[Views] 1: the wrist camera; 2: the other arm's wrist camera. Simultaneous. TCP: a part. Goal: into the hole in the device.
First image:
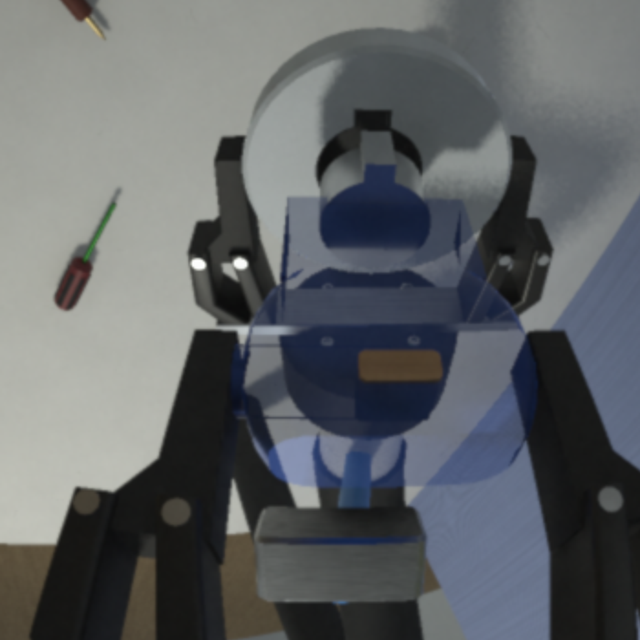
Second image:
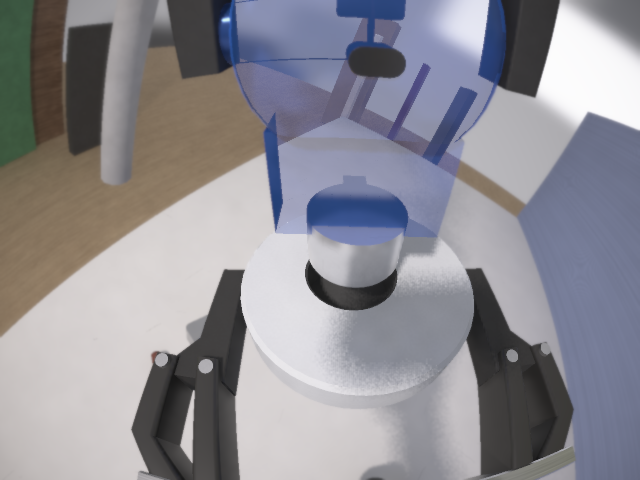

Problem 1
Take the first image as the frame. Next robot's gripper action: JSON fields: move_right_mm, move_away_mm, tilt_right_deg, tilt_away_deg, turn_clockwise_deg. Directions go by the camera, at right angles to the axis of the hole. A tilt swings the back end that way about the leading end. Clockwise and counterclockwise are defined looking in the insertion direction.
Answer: {"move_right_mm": 0.0, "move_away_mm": 0.0, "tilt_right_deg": 0, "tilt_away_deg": 0, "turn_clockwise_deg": 0}
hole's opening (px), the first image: (369, 171)
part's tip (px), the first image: (371, 188)
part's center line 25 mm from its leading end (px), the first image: (377, 245)
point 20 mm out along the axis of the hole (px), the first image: (373, 212)
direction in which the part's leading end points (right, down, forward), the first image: [0.01, -0.69, 0.72]
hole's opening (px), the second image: (351, 271)
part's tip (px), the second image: (353, 254)
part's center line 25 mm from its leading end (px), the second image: (359, 188)
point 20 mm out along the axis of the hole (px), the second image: (356, 227)
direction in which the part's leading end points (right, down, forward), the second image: [0.00, 0.74, 0.68]
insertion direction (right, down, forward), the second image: [0.00, 0.74, 0.68]
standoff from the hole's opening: 9 mm
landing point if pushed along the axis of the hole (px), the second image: (351, 271)
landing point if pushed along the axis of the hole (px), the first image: (369, 171)
